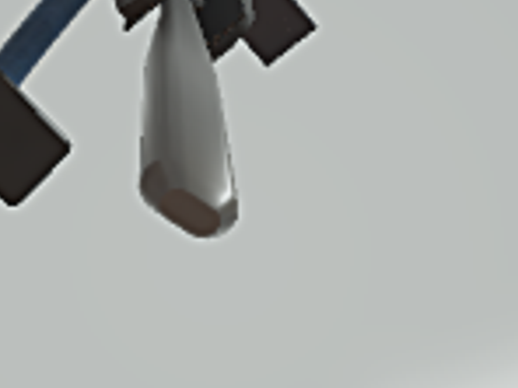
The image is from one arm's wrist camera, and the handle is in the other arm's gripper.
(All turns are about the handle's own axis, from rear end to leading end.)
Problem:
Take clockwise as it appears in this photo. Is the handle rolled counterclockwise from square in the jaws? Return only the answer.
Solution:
Yes
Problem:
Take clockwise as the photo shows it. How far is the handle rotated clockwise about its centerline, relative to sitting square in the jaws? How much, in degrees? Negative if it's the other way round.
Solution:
-12.8
